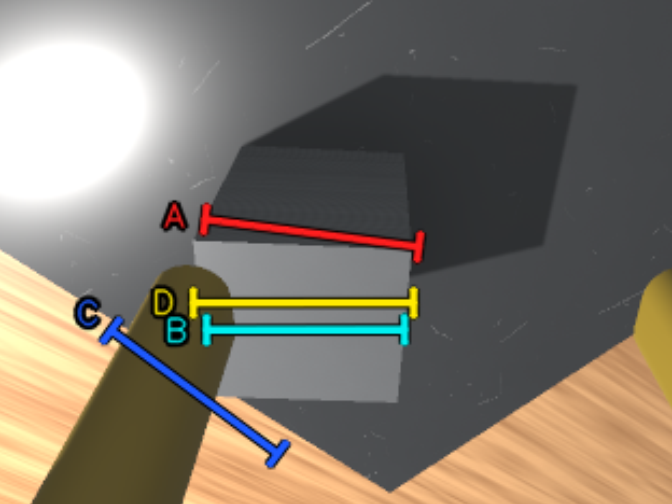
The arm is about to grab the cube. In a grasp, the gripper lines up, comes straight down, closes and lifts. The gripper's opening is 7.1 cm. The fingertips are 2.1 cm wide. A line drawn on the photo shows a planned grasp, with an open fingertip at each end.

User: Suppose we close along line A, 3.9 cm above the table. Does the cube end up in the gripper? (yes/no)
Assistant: yes
